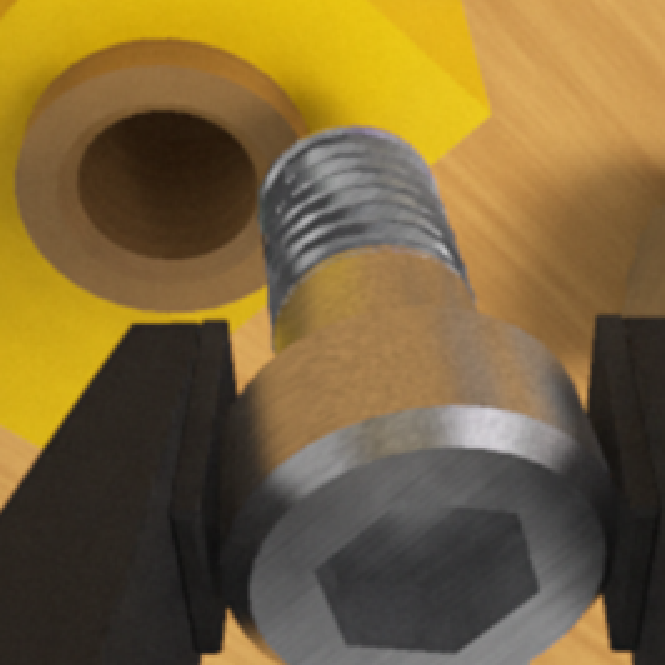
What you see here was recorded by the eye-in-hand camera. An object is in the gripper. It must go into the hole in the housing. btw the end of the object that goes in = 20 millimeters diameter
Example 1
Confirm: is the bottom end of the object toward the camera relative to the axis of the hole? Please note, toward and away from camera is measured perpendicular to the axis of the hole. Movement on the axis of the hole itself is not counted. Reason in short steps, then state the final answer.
Tip at (348, 200), hole at (167, 197)
Gap along the axis ≈ 7.0 mm
Pushed straight in, it lands at (344, 165)
Its miss has a component of 33.9 px toward the camera
Scale that way ≈ 7.38 px/mm
Offset = 33.9 / 7.38 = 4.6 mm
So: Yes
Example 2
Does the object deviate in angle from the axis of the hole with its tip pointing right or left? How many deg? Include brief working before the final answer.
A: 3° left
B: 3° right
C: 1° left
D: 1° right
Tip at (348, 200)
50 mm back along its center line: (419, 532)
If it were straight, that would be at (382, 558)
The difference has a component of 34.5 px right
At about 12.64 px/mm, that's 34.5 / 12.64 = 2.7 mm
Its back end leans asin(2.7 / 50) = 3° that way, so its tip points left
So: A
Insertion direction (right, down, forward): [-0.07, -0.62, 0.78]
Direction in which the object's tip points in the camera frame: [-0.13, -0.58, 0.81]
